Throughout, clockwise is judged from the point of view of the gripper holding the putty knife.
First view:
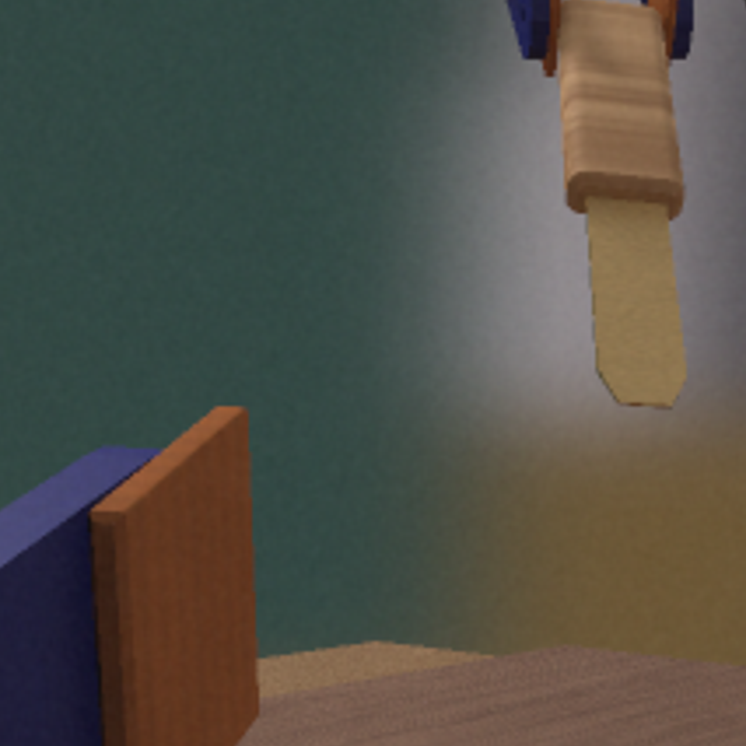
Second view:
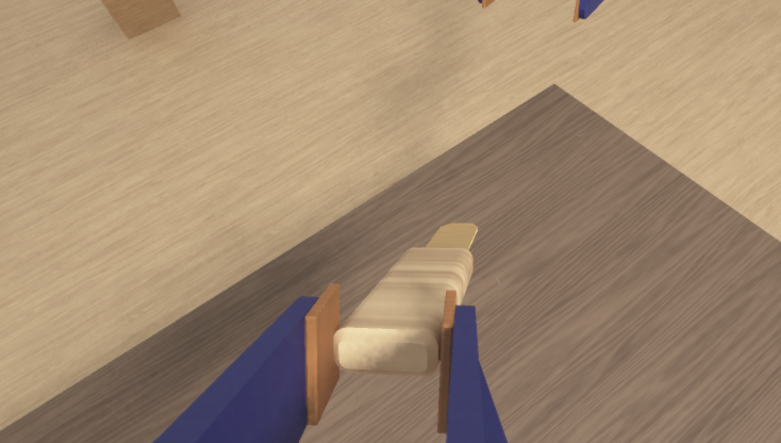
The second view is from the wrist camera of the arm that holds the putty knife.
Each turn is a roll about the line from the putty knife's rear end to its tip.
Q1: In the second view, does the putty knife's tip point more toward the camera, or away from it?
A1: away

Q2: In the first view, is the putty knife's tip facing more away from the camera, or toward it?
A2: toward
